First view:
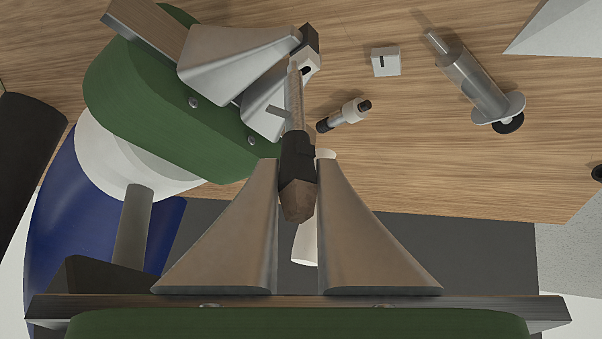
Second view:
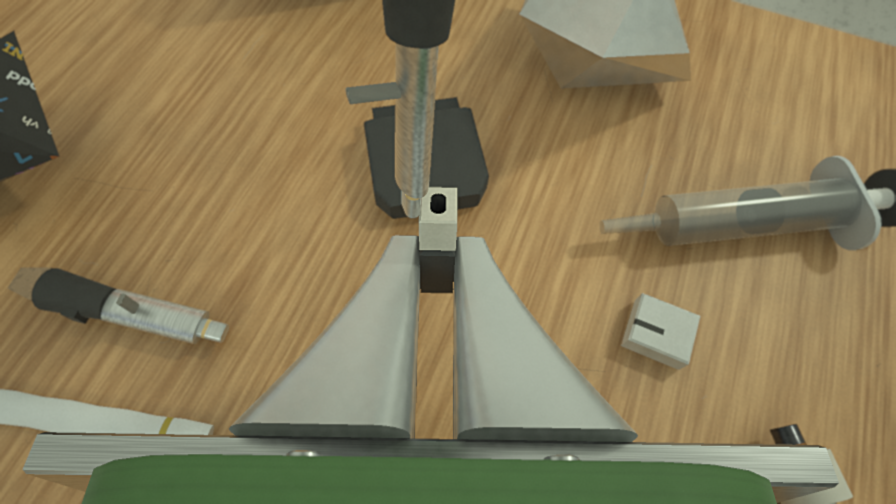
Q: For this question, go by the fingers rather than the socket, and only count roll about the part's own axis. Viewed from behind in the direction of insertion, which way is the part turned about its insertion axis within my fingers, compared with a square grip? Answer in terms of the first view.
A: Clockwise
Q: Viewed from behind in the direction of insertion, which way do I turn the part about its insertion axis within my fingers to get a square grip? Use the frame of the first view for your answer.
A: Anticlockwise
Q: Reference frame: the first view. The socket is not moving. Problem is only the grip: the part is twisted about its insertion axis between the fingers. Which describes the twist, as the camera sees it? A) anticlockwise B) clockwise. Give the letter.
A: B
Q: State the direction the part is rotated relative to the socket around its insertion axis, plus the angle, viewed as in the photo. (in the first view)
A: counterclockwise, 19°
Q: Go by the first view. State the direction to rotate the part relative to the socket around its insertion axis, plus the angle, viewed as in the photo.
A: clockwise, 19°
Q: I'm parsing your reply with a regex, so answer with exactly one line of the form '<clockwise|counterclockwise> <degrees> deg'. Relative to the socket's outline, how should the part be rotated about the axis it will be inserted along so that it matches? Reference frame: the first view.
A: clockwise 19 deg
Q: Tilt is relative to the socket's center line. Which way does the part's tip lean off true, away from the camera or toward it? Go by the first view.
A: Toward
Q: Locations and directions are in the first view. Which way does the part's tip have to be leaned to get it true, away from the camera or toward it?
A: Away
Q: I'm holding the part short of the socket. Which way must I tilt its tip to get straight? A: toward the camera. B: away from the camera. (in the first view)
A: B
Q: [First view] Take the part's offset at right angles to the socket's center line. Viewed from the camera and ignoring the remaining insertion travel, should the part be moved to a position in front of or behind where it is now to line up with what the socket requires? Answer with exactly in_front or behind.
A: behind
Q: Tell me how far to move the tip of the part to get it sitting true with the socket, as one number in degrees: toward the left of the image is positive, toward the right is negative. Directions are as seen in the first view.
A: -2°
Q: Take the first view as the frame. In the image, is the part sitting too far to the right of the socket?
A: No
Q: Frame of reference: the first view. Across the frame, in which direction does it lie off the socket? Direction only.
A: left
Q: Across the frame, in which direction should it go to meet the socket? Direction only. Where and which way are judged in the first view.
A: right
